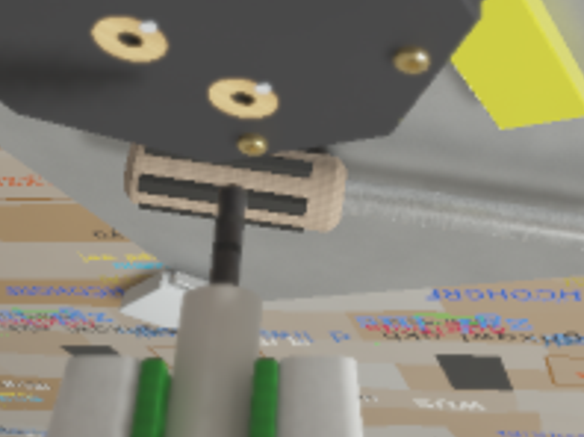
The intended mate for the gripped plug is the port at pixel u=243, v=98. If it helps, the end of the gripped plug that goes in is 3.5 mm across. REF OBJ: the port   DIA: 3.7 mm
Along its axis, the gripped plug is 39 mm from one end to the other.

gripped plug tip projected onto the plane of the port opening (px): (256, 74)
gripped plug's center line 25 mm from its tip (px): (212, 406)
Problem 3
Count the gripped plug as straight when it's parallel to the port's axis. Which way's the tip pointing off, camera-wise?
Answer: Away from the camera.
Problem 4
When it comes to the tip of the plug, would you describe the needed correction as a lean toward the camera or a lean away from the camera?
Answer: Toward
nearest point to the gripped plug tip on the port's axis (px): (219, 210)
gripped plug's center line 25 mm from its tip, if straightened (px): (188, 407)
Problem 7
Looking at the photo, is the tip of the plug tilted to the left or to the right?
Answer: To the left.
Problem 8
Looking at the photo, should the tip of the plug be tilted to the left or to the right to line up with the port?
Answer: To the right.
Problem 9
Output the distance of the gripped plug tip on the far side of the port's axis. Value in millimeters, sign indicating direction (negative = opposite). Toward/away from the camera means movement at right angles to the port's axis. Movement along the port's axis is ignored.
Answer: -7
